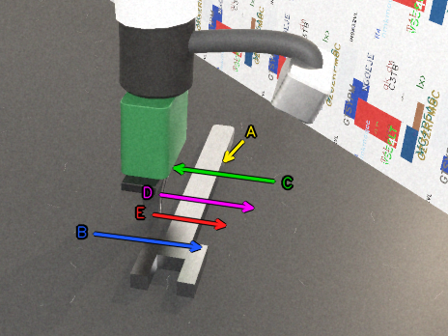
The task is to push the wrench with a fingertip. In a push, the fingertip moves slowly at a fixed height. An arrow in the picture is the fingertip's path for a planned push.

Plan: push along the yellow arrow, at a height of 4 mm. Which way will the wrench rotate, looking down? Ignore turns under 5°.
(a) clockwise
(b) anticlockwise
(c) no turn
c
